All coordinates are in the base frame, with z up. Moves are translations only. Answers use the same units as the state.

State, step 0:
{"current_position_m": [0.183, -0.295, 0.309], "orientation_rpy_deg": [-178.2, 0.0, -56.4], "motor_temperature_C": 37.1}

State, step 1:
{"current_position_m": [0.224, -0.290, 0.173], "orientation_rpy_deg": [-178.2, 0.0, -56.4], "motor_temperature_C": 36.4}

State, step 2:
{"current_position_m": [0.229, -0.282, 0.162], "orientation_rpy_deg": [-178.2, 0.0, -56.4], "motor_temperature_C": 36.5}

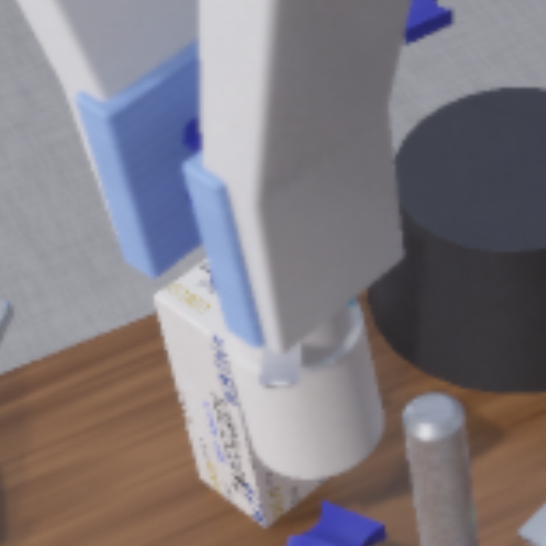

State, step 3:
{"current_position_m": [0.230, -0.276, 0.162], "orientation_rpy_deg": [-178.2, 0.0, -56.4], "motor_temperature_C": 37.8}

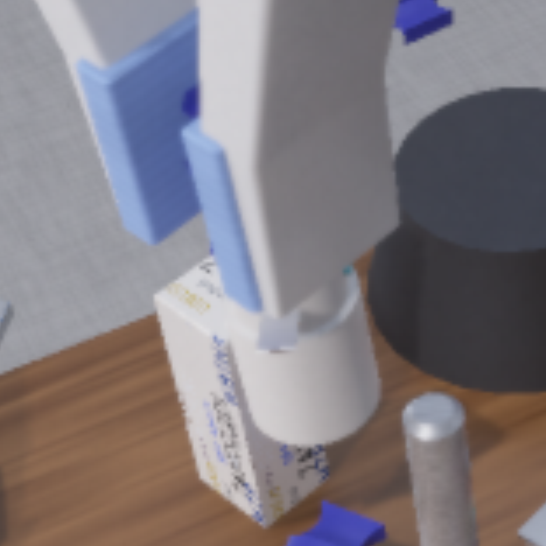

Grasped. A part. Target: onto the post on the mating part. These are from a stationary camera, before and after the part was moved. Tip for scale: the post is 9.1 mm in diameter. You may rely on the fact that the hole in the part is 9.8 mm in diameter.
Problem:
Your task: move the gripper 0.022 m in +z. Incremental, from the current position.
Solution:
[0.000, 0.000, 0.022]
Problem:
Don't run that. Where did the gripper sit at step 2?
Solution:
[0.229, -0.282, 0.162]
